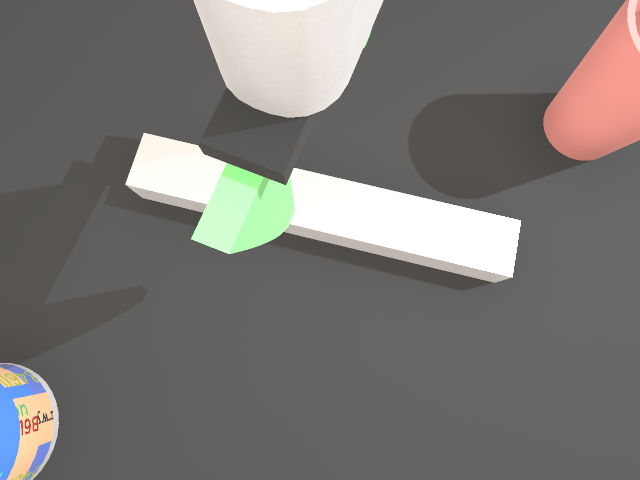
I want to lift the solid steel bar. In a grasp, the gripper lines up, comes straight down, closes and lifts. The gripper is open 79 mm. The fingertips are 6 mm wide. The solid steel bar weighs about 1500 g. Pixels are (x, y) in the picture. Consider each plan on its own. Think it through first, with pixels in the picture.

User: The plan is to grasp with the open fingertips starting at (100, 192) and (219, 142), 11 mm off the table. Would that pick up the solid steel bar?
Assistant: Way in: clear.
The fingers overlap it by 14 mm from their tips.
They meet a corner or a slope.
That's too steep for friction to hold.
Answer: No

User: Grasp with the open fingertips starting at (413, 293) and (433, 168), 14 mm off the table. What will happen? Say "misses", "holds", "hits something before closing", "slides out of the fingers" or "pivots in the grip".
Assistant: Way in: clear.
The fingers overlap it by 11 mm from their tips.
Width at the pads: 33 mm
Once gripped, the pads press on it head-on.
Weight: about 1500 g
Center of mass: (321, 208), 63 mm horizontally from the middle of where it's gripped
That's more twist than the pads can resist.
Answer: pivots in the grip
